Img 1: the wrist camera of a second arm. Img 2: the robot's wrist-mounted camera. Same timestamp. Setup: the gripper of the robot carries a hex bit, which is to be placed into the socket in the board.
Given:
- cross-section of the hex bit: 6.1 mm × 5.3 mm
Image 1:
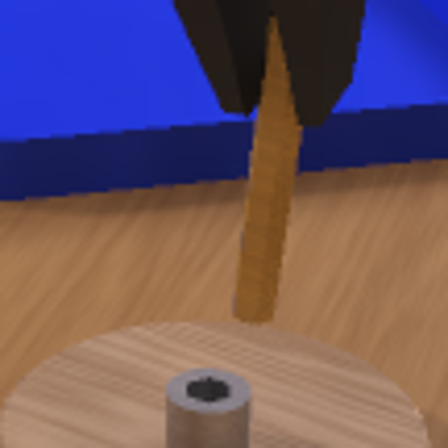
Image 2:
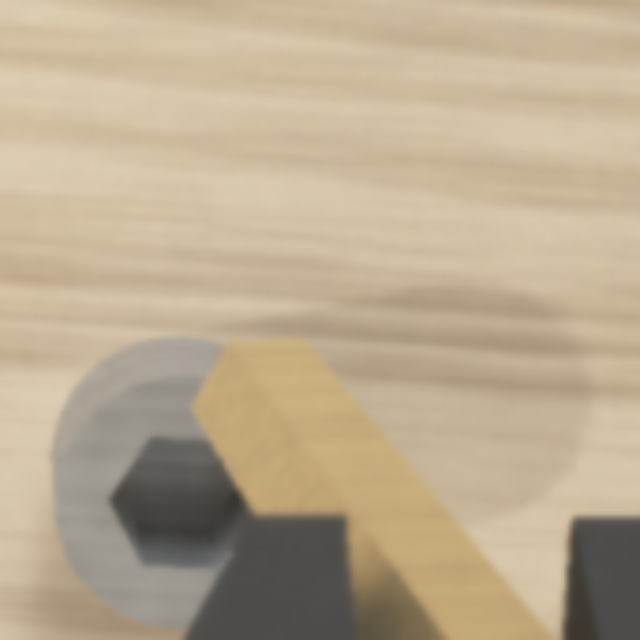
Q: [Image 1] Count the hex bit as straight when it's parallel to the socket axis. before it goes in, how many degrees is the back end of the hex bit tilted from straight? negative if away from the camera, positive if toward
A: +3°
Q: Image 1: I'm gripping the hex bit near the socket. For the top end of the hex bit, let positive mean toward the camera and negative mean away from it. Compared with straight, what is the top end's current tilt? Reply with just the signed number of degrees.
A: 3
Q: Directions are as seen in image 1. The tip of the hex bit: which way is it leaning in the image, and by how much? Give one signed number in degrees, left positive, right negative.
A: 4°
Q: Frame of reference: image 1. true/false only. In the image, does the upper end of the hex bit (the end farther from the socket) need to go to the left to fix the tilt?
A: true
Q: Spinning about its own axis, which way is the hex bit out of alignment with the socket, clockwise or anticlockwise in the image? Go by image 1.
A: It's out anticlockwise.
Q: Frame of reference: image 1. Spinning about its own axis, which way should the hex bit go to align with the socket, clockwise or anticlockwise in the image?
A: It should go clockwise.
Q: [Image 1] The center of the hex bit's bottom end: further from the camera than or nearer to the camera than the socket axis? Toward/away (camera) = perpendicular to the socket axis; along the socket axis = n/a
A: further
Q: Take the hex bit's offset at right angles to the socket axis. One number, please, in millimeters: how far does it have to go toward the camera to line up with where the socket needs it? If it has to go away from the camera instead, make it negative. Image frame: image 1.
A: +5 mm
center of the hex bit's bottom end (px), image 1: [252, 314]
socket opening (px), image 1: [209, 390]
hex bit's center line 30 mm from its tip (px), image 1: [282, 99]
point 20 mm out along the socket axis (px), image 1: [214, 251]
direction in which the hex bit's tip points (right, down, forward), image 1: [-0.13, 0.76, 0.64]
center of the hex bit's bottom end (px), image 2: [264, 402]
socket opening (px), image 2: [184, 503]
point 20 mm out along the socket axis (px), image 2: [213, 634]
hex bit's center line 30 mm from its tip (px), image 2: [421, 621]
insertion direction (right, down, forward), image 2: [-0.10, -0.27, 0.96]
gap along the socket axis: 9 mm
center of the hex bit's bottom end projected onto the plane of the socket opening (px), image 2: [248, 357]
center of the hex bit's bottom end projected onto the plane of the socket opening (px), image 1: [249, 374]
